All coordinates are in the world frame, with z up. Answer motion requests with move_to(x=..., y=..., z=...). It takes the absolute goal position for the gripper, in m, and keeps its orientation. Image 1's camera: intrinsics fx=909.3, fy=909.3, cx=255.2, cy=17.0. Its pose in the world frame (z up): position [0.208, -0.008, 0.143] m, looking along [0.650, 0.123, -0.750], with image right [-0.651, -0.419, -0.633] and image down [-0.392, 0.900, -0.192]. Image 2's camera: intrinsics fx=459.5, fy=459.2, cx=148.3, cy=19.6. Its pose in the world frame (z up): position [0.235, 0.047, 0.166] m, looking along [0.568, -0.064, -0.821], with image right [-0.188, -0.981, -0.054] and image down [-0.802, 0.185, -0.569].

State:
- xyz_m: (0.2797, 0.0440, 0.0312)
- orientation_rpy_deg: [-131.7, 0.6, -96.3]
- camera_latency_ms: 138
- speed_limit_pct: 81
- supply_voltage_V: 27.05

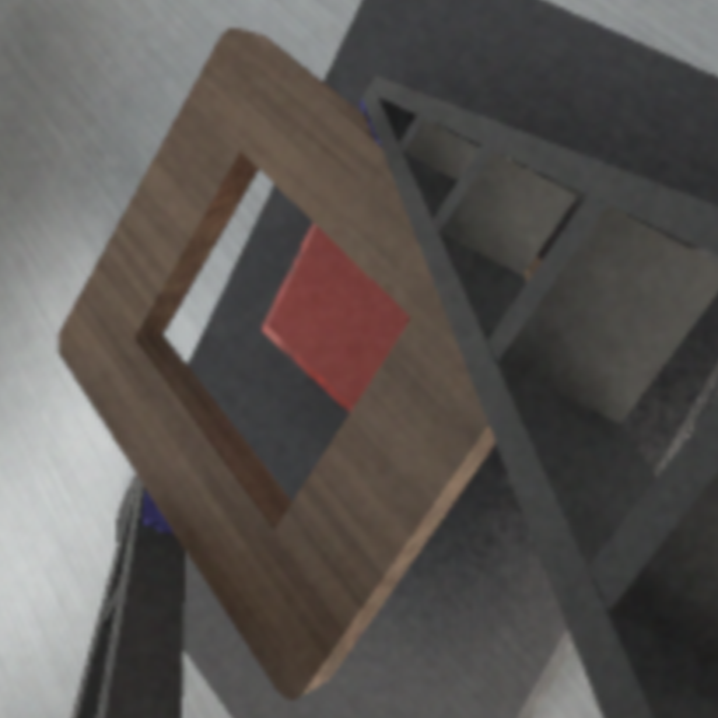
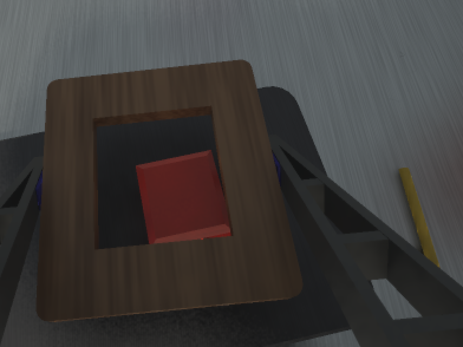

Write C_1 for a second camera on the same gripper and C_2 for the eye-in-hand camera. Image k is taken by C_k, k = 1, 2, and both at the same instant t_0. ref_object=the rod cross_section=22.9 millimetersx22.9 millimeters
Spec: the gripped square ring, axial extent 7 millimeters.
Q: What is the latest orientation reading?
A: [-131.7, 0.6, -96.3]
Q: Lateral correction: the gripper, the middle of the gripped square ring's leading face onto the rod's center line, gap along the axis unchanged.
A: move_to(x=0.2749, y=0.0384, z=0.0312)
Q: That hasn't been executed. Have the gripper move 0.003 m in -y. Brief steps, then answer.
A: Now at (0.2797, 0.0440, 0.0312)
Move by (0.0000, -0.0030, 0.0000)
x: 0.2797 + 0.0000 = 0.2797
y: 0.0440 - 0.0030 = 0.0410
z: 0.0312 + 0.0000 = 0.0312
=> move_to(x=0.2797, y=0.0410, z=0.0312)
